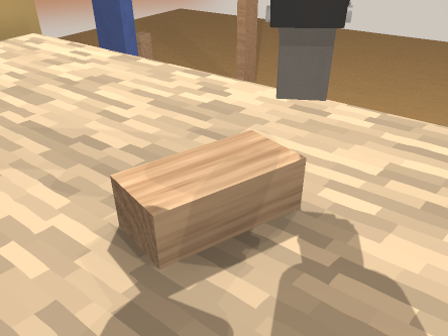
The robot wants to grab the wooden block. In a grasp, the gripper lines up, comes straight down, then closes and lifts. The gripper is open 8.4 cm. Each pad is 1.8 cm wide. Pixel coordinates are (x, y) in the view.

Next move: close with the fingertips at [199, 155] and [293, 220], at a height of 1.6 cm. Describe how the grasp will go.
It's held firmly, and lifts cleanly.
